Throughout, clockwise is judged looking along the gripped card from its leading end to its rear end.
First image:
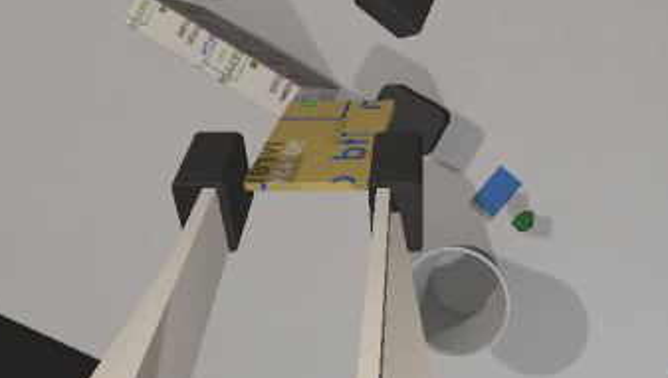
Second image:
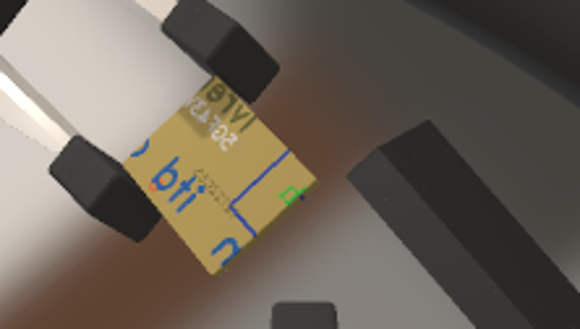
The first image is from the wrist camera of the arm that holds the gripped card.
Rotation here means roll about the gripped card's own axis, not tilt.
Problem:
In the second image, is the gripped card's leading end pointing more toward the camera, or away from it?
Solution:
Toward

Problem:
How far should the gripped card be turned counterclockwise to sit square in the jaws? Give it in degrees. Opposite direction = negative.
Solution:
+4
